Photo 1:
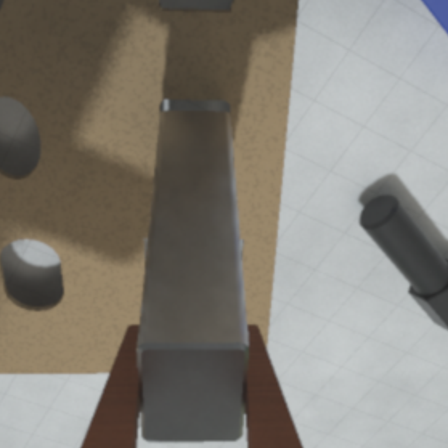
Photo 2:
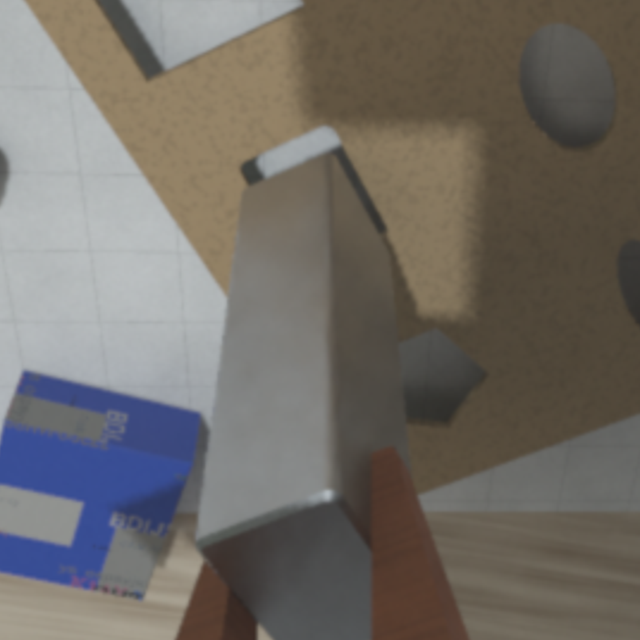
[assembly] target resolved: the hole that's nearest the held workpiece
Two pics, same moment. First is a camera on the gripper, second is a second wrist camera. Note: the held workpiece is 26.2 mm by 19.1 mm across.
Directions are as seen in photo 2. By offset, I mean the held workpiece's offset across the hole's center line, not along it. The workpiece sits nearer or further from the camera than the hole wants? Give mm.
Further, 1.0 mm.
